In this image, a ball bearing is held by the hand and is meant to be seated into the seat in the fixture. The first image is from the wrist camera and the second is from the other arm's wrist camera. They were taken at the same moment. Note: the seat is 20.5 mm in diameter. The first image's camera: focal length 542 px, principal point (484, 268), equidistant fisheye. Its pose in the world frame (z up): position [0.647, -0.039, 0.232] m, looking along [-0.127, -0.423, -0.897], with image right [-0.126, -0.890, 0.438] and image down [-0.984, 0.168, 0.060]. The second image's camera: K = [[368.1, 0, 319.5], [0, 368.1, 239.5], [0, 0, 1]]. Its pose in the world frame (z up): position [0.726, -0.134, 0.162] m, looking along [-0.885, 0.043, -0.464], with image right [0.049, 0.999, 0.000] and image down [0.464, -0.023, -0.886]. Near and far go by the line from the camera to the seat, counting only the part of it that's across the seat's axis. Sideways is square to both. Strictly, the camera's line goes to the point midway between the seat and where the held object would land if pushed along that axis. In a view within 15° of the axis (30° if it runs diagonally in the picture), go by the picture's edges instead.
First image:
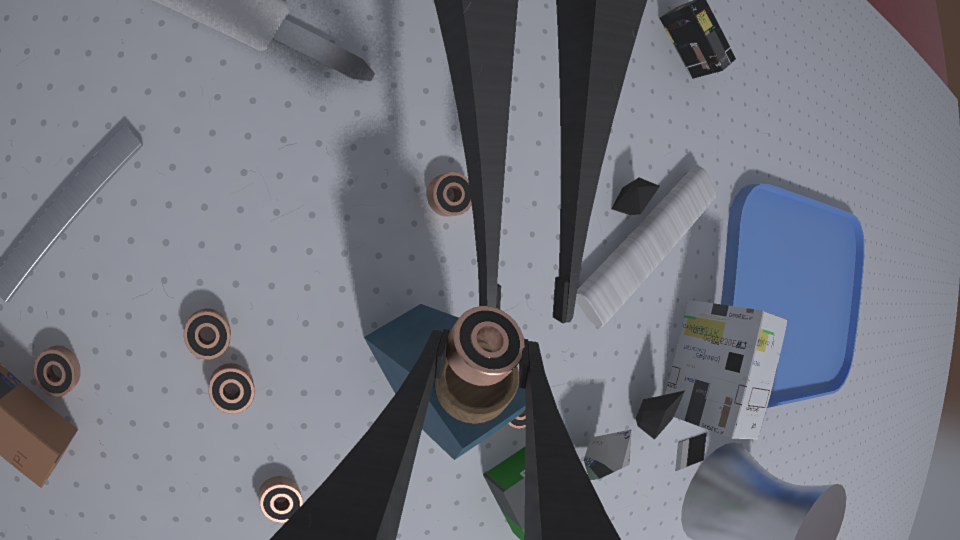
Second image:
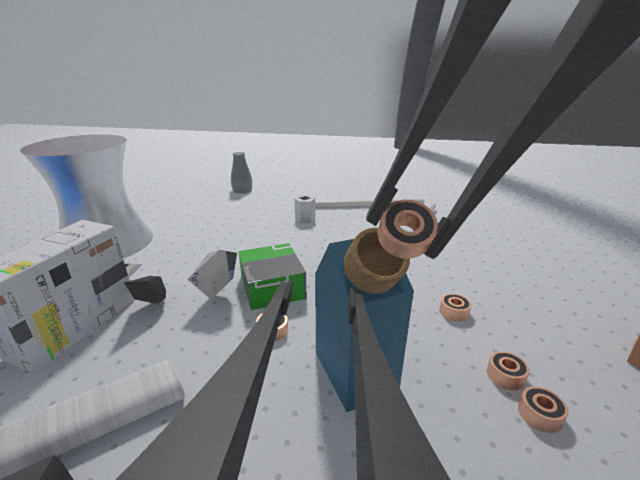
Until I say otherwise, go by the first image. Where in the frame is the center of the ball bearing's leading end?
(479, 351)
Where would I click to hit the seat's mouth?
(478, 375)
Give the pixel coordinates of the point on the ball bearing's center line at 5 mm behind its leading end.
(485, 344)
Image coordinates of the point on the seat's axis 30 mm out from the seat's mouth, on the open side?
(493, 344)
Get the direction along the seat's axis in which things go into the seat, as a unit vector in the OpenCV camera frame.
[-0.13, 0.45, 0.88]
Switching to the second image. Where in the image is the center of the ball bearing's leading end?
(404, 234)
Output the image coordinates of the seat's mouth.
(381, 253)
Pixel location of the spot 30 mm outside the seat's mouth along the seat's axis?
(411, 213)
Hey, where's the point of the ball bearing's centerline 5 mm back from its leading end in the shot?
(407, 227)
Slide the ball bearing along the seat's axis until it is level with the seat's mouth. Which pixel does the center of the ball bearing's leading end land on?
(385, 257)
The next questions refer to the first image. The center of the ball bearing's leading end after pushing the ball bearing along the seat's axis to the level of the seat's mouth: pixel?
(471, 370)
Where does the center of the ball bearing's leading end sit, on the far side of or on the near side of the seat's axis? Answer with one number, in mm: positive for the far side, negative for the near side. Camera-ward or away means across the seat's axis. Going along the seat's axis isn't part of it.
0.4
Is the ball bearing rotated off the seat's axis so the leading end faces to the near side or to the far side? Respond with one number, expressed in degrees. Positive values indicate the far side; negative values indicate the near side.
-9
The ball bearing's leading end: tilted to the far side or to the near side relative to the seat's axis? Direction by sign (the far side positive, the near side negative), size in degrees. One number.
-9
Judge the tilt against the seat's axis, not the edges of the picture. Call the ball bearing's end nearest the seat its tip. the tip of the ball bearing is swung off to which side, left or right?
left
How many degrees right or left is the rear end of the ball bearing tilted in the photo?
8° right.
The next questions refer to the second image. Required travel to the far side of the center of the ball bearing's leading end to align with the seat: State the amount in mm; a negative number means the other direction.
0.5
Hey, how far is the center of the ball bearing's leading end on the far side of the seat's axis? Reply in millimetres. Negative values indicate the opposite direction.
-0.5
